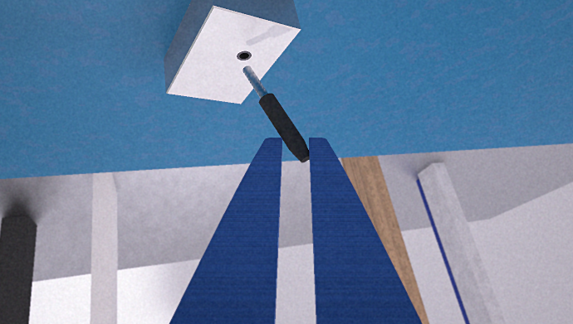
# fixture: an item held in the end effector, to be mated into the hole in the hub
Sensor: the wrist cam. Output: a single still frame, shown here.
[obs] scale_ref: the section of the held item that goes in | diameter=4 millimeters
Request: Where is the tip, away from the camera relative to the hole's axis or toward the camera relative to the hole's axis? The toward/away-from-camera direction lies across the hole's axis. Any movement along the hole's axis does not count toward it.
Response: toward

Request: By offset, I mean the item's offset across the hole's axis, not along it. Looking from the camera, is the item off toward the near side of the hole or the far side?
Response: Near side

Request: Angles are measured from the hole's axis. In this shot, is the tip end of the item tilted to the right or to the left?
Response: It's tilted to the left.

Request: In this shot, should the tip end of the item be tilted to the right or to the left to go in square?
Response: It should be tilted to the right.
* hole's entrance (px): (244, 55)
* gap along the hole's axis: 11 mm
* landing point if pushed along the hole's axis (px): (242, 48)
